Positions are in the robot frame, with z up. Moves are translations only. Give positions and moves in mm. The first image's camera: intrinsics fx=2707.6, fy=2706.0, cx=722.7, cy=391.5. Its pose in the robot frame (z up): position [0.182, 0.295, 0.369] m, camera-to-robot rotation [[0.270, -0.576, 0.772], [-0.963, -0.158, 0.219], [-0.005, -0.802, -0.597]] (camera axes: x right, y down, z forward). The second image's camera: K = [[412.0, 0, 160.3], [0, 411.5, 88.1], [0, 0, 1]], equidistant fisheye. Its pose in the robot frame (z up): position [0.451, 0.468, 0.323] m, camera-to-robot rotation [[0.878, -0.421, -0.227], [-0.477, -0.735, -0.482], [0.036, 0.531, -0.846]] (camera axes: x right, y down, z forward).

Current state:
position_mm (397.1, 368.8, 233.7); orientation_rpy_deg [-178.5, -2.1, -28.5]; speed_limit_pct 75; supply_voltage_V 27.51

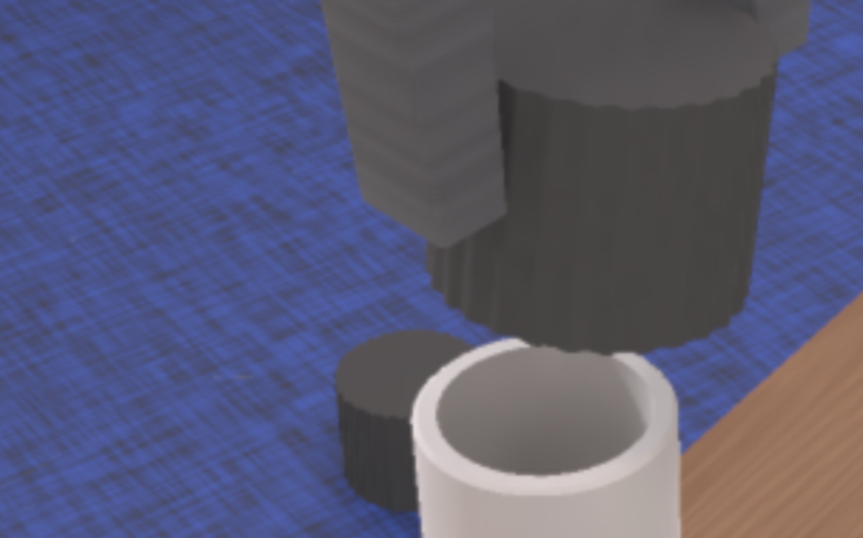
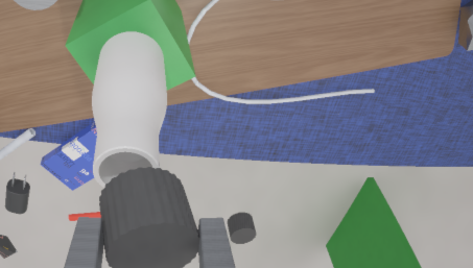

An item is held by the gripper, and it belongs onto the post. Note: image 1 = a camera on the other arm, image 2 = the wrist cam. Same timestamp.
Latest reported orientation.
[-178.5, -2.1, -28.5]
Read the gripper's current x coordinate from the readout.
397.1 mm
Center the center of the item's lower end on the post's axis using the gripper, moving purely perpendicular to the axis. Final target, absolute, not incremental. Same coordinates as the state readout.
(391.8, 372.2, 233.7)
